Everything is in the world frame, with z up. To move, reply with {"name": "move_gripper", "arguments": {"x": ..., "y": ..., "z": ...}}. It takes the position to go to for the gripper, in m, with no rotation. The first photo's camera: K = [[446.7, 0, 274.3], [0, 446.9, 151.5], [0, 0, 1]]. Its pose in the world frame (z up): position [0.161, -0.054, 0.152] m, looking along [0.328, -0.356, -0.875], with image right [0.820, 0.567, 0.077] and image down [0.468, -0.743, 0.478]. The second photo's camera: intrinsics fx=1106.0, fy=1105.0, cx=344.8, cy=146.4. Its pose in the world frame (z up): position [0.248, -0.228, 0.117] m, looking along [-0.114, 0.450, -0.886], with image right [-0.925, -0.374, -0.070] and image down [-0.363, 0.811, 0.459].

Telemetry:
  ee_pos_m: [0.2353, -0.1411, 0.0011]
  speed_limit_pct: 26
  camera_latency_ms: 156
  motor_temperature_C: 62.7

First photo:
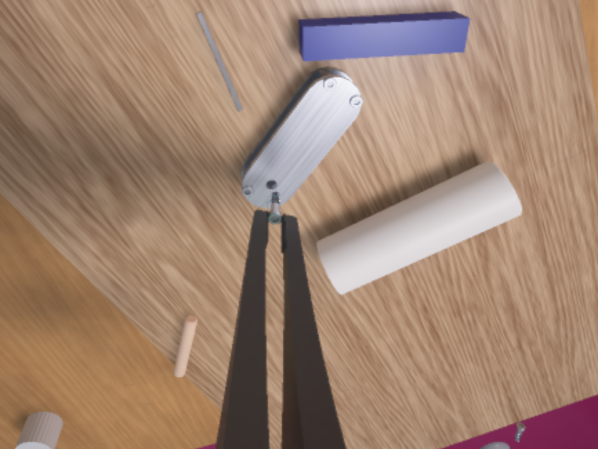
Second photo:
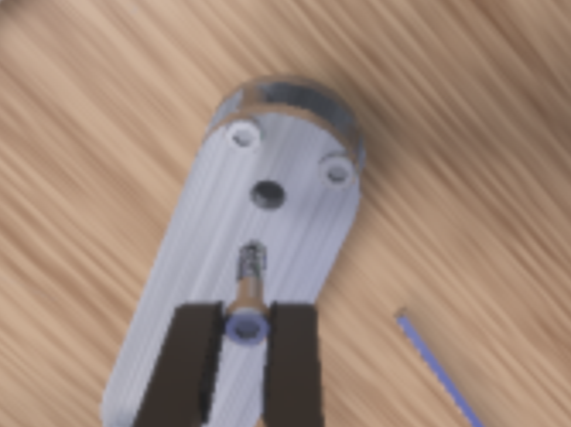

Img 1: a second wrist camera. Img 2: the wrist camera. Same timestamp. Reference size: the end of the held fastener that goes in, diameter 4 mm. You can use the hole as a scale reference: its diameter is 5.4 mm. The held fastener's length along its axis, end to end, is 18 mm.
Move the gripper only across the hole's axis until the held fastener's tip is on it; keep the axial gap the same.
{"name": "move_gripper", "arguments": {"x": 0.2356, "y": -0.1435, "z": 0.0011}}

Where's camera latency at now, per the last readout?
156 ms
